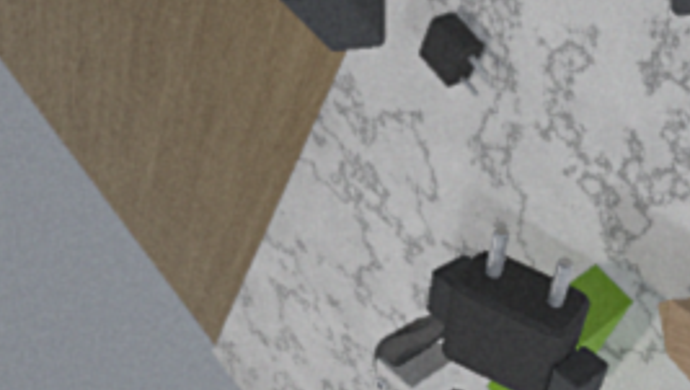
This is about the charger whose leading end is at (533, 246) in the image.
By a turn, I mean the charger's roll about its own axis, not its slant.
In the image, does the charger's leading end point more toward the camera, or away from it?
toward

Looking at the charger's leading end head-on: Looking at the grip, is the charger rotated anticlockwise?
yes
